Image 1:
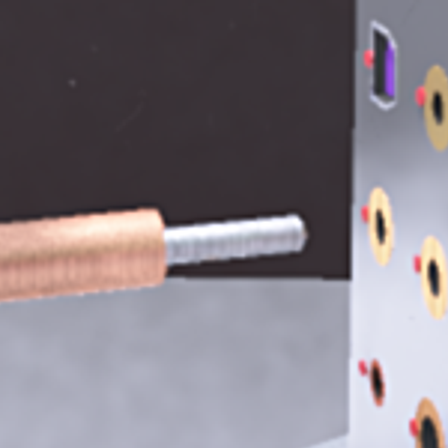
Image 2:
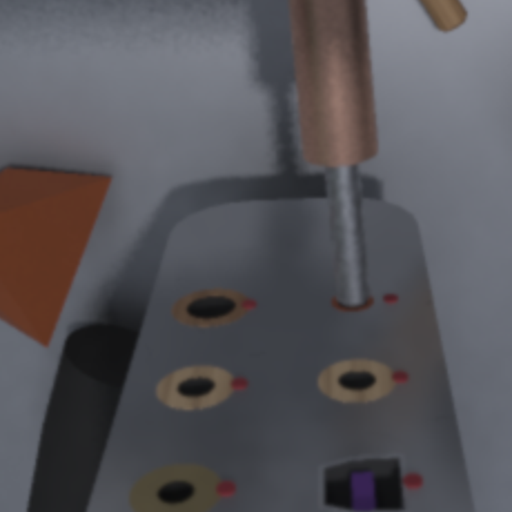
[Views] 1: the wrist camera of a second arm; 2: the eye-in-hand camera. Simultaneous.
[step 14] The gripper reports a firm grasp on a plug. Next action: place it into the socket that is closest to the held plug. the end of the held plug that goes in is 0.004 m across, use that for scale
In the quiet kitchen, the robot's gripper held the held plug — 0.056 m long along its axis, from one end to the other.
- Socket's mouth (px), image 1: [380, 226]
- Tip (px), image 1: [301, 232]
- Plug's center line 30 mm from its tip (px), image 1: [55, 257]
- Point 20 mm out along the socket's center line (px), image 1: [220, 240]
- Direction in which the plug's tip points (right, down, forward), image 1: [0.94, -0.02, 0.34]
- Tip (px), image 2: [353, 301]
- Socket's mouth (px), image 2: [357, 380]
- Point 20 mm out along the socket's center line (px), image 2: [350, 218]
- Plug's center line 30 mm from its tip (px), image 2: [331, 50]
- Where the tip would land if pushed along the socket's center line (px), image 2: [357, 380]
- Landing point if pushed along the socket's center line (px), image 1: [380, 226]
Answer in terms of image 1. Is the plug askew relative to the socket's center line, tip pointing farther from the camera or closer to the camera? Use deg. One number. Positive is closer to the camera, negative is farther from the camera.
-2.4
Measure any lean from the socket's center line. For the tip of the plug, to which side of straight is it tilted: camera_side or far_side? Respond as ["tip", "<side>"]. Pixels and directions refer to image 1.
["tip", "far_side"]
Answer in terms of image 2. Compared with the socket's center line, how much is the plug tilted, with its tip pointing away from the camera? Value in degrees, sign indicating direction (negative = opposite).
-0.1
